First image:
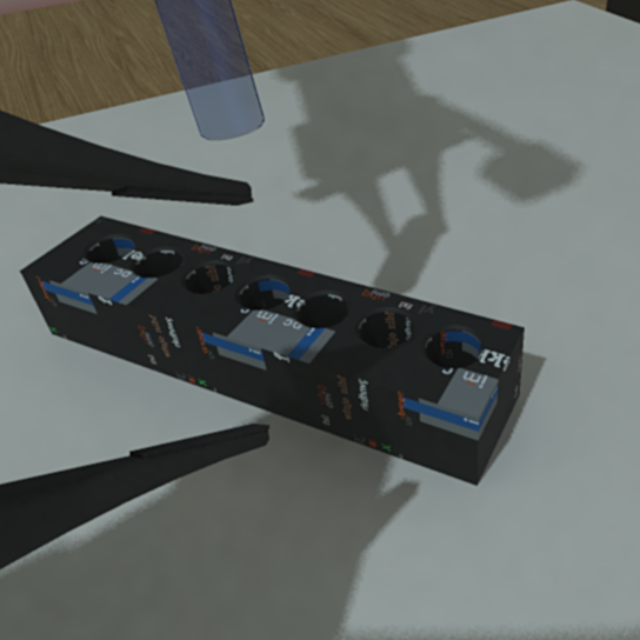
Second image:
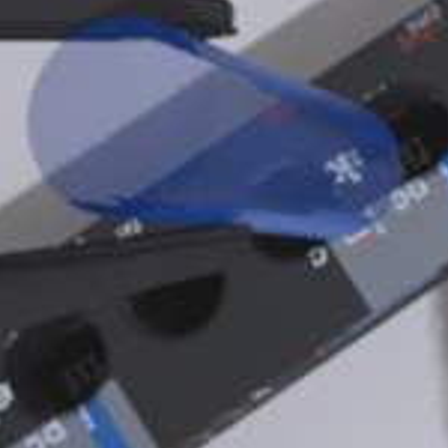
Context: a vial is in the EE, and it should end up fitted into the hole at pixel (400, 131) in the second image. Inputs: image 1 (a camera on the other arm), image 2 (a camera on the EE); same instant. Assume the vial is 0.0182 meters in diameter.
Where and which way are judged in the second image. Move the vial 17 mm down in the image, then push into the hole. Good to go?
No. That move goes the wrong way. Tilt the vial's back end 9° right and 2° up in the image, pivoting on its leading end. Move the vial 17 mm up in the image. Then guide it straight in.
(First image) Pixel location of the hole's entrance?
[322, 308]
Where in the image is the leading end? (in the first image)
[233, 129]
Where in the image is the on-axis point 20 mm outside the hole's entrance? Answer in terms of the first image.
[314, 263]
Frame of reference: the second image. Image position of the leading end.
[337, 170]
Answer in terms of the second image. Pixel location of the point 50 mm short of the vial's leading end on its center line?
[174, 129]
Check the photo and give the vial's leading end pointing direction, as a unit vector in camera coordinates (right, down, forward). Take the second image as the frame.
[0.16, 0.13, 0.98]
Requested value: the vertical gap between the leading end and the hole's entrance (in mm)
73 mm
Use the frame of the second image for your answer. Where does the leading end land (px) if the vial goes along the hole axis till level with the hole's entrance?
[397, 219]
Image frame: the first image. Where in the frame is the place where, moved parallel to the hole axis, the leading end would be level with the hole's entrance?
[278, 325]
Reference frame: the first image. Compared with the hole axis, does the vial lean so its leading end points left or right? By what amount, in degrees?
right, 5°
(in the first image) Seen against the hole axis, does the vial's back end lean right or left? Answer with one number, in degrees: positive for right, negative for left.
-5
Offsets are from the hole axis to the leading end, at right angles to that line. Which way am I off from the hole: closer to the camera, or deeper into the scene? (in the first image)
Closer to the camera.
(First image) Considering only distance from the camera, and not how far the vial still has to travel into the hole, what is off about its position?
It is too close to the camera
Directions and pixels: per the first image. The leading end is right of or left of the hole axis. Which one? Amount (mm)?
left, 16 mm
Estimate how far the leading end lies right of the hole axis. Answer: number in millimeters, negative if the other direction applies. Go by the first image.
-16
